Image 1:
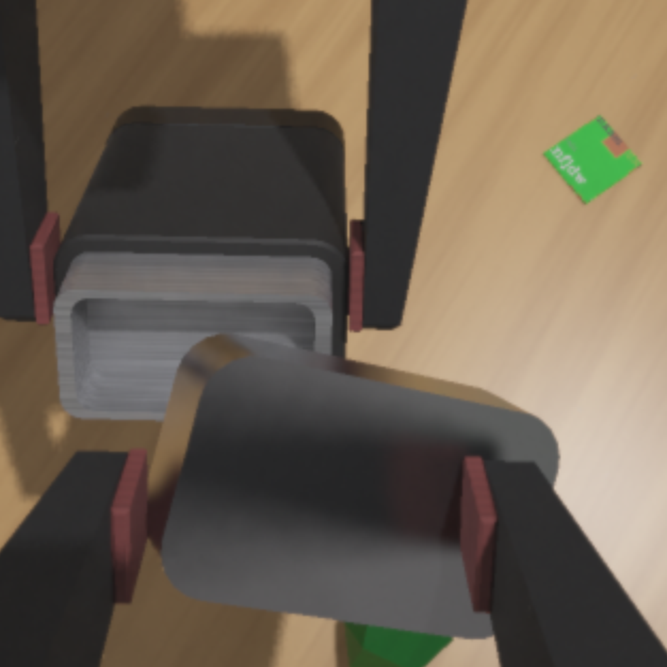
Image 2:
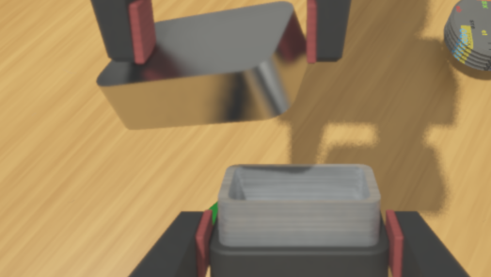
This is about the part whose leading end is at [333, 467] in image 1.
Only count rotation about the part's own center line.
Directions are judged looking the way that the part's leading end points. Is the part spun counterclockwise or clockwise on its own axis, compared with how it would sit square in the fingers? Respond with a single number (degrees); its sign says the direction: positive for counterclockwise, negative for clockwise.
-14

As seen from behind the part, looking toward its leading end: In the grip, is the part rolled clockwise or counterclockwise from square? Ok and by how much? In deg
clockwise, 14 deg
